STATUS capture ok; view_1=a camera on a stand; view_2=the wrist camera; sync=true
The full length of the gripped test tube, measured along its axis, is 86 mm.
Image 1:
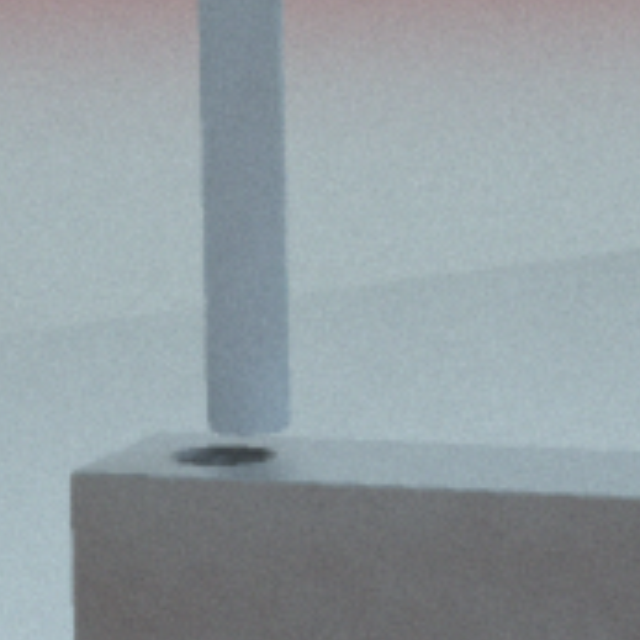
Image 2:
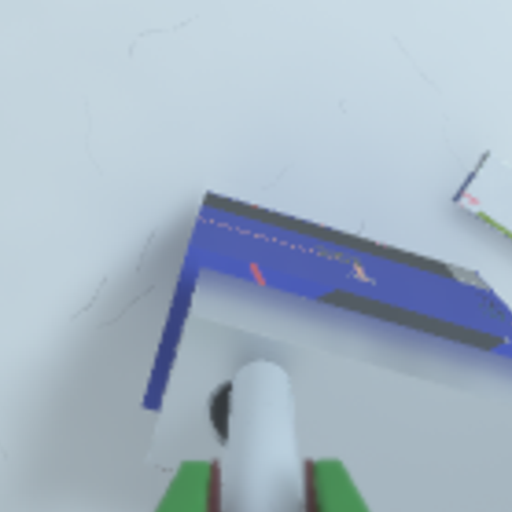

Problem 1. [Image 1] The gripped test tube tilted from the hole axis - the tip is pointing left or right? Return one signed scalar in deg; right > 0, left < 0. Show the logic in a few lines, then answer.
Tip at [248, 429]
50 mm back along its center line: [241, 45]
If it were straight, that would be at [241, 45]
The difference has a component of 0.0 px right
At about 7.78 px/mm, that's 0.0 / 7.78 = 0.0 mm
Its tail end leans asin(0.0 / 50) = 0° that way
Answer: 0

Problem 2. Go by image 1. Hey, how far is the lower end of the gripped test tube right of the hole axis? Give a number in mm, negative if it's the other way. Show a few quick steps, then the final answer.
Tip at [248, 429], hole at [221, 455]
Gap along the axis ≈ 2.4 mm
Pushed straight in, it lands at [249, 447]
Its miss has a component of 28.2 px right
Scale that way ≈ 7.74 px/mm
Offset = 28.2 / 7.74 = 3.6 mm
Answer: 3.6

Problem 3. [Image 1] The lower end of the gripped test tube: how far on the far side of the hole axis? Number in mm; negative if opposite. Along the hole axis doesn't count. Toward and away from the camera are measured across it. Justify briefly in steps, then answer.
Image 1: tip at [248, 429], hole at [221, 455]
Image 2: tip at [261, 387], hole at [243, 415]
Let g be the gap along the axis, d the offset away from image 1's camera, and s the offset to the right in image 1
s ≈ 3.6 mm
In image 1 it looks 3.4 mm out along the axis: 0.98 g + 0.17 d = 3.4
In image 2 it looks -5.1 mm out along the axis: 0.31 g - 0.95 d - 0.09 s = -5.1
Solving: g = 2.5 mm, d = 5.8 mm
Answer: 5.8

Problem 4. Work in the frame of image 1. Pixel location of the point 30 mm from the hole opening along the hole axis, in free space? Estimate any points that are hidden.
[216, 224]

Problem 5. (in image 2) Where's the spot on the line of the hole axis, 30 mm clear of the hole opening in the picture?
[241, 471]

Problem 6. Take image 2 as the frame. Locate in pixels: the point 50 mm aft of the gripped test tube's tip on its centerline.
[261, 486]

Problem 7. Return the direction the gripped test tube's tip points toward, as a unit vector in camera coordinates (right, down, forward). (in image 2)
[0.00, -0.23, 0.97]

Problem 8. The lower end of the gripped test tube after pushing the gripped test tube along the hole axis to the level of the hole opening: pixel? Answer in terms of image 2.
[261, 384]

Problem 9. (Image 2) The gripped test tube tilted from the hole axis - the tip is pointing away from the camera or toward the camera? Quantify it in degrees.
0 deg

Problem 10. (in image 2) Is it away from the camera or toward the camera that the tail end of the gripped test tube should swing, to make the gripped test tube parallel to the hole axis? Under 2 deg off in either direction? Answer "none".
none
